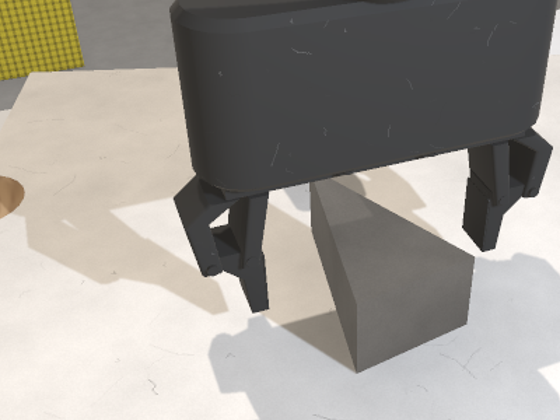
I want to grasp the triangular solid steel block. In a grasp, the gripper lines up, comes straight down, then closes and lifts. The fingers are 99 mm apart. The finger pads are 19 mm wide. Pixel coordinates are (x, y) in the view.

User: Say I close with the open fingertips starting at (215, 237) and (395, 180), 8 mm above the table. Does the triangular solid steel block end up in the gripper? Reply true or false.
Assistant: false
